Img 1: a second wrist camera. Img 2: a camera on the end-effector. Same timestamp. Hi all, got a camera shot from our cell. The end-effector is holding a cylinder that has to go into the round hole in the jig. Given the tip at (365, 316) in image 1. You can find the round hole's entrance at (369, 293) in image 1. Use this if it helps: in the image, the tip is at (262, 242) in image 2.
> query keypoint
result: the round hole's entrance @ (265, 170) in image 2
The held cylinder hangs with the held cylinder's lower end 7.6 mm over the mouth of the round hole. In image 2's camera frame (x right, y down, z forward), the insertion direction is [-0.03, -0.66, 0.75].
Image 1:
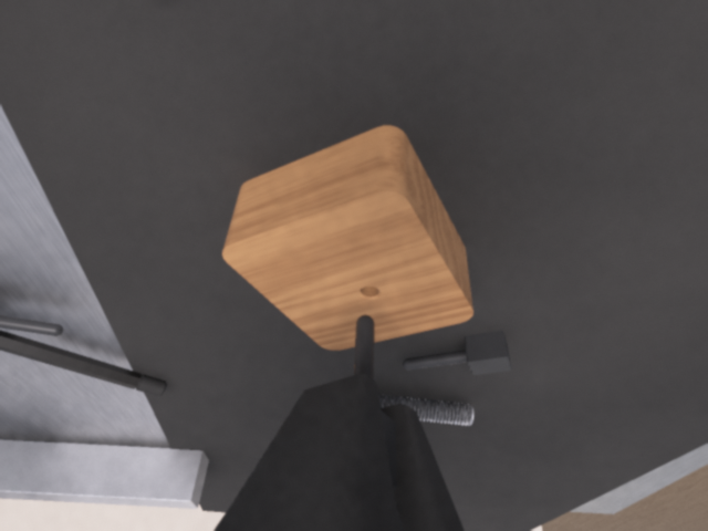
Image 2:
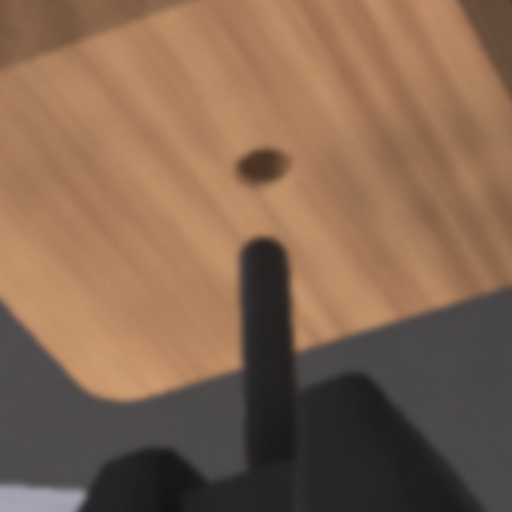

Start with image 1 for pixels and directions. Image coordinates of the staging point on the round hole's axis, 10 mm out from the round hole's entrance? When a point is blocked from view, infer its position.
(368, 325)
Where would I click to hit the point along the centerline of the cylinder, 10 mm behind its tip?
(364, 352)
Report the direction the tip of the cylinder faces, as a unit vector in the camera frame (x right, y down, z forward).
[0.03, -0.78, 0.62]
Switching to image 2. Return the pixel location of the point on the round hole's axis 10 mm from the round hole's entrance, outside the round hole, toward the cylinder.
(269, 257)
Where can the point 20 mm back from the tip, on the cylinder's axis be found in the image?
(272, 440)
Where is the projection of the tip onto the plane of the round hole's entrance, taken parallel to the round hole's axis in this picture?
(259, 176)
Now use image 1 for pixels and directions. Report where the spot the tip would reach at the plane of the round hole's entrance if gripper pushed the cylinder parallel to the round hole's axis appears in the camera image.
(366, 291)
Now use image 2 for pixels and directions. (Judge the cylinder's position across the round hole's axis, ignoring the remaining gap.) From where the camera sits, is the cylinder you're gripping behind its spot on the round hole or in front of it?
Behind
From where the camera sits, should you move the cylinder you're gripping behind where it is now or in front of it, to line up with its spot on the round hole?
In front
